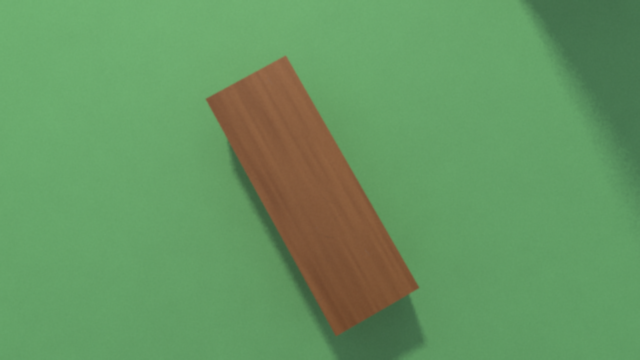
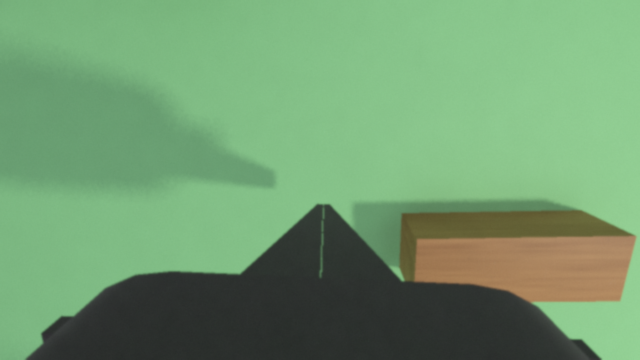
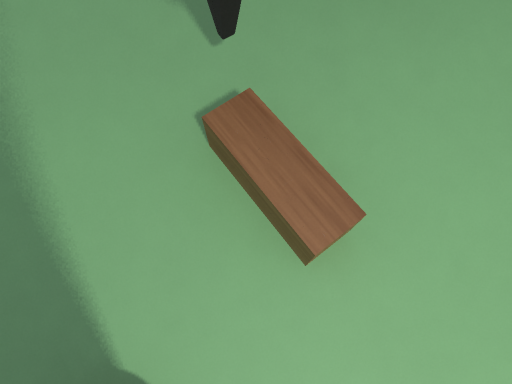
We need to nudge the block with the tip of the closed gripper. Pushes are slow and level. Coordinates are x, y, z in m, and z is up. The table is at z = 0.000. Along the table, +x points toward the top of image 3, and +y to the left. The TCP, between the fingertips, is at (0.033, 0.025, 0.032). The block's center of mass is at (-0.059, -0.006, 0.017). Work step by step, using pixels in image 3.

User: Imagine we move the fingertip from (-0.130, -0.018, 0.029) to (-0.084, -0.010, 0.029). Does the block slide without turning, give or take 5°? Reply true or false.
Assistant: Center of mass: (277, 175)
Path: (309, 302) to (288, 208)
The line of the push goes through the center of mass.
The fingertip meets that side 63° from head-on, so it slides along it, and the force ends up right of the center of mass.
That turns it counterclockwise.
Answer: false
